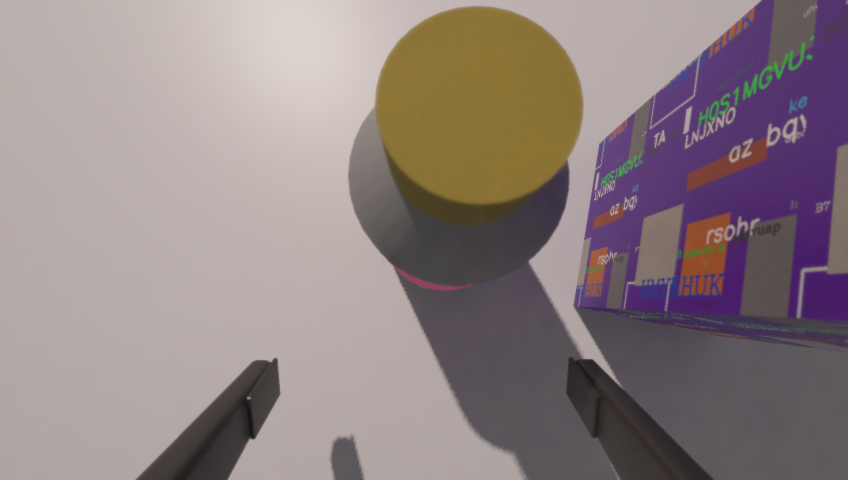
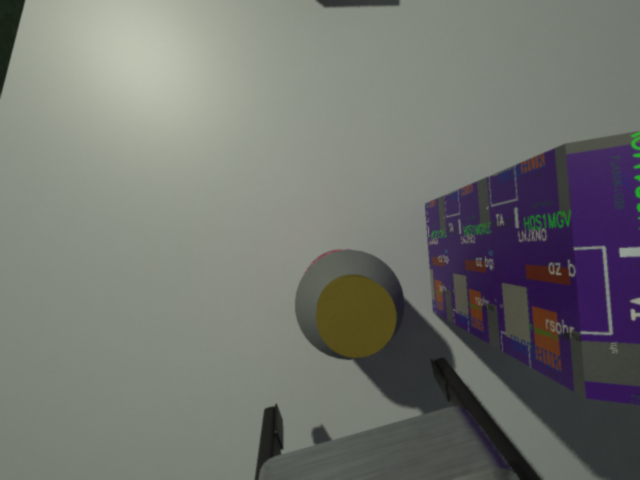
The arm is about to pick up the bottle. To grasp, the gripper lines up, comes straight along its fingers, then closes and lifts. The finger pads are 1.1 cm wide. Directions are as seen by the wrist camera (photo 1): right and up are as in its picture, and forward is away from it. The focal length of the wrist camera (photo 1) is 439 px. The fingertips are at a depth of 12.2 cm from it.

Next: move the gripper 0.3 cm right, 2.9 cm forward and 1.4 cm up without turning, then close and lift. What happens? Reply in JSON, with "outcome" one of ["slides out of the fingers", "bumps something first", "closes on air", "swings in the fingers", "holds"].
{"outcome": "closes on air"}

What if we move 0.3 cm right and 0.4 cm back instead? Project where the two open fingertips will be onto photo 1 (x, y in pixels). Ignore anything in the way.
(283, 381) and (582, 380)

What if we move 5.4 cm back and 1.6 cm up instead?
(163, 384) and (682, 381)

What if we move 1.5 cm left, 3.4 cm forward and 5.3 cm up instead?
(267, 197) and (493, 196)

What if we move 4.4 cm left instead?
(119, 376) and (407, 374)

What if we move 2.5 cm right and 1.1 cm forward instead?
(375, 365) and (639, 363)

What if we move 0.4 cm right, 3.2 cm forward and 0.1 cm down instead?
(321, 350) and (550, 349)
